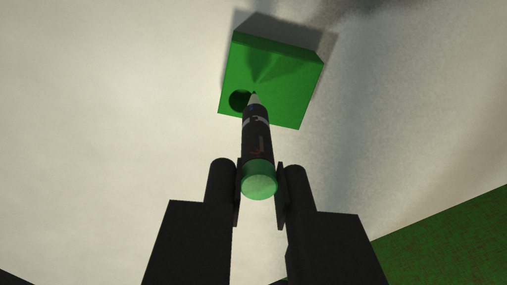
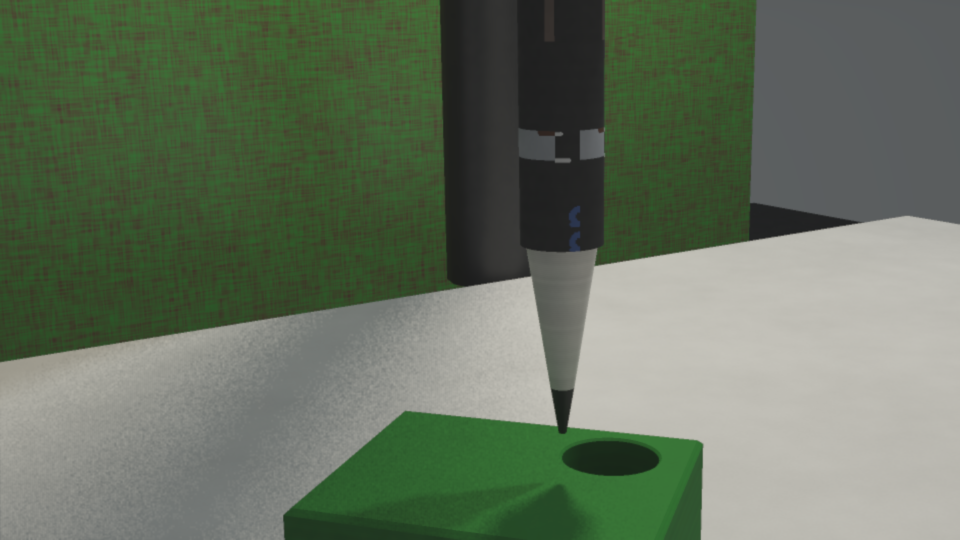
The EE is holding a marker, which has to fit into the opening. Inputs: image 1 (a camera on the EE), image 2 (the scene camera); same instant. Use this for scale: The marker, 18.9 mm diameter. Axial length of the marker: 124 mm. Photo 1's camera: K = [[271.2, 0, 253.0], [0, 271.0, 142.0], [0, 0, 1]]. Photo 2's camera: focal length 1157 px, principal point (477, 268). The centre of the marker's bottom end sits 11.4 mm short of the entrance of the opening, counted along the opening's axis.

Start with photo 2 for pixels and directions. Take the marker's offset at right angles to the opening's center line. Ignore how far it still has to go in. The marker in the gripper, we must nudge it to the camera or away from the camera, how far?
Away from the camera, 14 mm.
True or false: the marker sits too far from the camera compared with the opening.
False
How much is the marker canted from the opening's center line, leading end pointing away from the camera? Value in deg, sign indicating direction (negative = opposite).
0
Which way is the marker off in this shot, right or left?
It's off to the left.
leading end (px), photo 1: (253, 91)
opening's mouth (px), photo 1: (241, 101)
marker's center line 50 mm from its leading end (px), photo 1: (255, 118)
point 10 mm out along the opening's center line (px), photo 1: (241, 105)
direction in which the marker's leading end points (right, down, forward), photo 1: [-0.02, -0.54, 0.84]
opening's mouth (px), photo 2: (610, 456)
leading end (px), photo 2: (562, 432)
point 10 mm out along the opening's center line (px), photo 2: (610, 417)
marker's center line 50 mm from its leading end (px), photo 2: (561, 222)
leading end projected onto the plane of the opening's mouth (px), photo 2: (562, 478)
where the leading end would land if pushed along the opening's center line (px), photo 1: (253, 86)
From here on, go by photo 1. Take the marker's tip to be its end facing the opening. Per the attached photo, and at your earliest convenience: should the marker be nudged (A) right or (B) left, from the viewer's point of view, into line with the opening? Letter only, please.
B
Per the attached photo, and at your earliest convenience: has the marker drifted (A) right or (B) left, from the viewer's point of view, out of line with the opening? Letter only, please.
A
